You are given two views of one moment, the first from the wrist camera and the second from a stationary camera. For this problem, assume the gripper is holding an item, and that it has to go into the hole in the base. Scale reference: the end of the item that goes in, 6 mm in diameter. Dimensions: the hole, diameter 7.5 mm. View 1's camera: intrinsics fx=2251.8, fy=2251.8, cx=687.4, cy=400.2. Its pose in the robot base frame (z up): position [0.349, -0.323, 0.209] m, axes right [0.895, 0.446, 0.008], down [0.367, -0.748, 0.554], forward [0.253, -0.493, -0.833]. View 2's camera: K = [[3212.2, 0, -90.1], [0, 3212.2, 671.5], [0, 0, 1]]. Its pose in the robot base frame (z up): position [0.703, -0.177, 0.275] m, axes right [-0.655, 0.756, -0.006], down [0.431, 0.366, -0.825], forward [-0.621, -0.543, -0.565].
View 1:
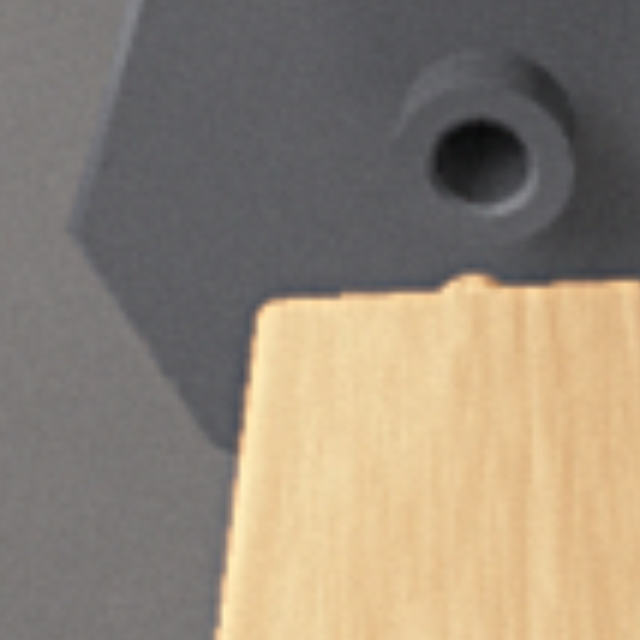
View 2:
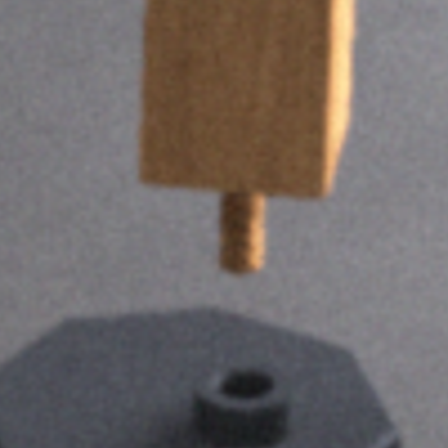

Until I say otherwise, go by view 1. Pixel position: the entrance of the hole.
(483, 167)

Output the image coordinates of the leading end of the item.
(475, 309)

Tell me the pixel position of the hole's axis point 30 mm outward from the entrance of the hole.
(453, 375)

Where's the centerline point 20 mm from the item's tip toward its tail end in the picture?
(473, 471)

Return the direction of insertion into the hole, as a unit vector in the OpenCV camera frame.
[-0.01, -0.55, 0.83]

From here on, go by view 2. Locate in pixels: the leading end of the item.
(239, 264)

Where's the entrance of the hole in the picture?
(243, 384)

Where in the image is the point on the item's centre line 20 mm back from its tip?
(244, 135)

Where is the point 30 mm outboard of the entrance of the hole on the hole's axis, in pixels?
(255, 191)

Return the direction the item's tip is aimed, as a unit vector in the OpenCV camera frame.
[0.03, 0.79, 0.61]

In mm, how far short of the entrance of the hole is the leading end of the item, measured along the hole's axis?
19.0 mm

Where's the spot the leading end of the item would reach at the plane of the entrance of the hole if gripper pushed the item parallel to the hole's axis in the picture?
(232, 385)

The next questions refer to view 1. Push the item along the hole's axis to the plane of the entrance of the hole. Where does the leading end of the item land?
(492, 184)

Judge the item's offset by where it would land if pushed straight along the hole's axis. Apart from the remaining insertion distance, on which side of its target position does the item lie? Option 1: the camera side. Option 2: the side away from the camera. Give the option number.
2

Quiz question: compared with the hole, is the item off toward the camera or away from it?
Away from it

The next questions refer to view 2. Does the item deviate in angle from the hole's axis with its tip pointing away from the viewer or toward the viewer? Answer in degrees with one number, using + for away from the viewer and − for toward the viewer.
3.5

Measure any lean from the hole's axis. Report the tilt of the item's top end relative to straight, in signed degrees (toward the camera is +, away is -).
+3.5°
